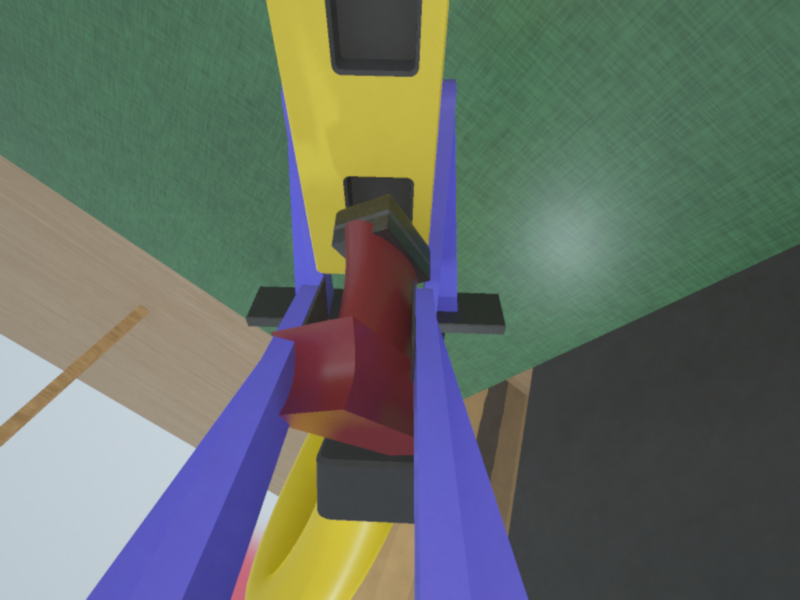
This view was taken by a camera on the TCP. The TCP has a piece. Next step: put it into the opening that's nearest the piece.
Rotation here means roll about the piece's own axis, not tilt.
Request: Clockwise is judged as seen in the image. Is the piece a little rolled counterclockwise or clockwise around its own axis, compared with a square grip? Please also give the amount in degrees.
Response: Counterclockwise, 27.0 degrees
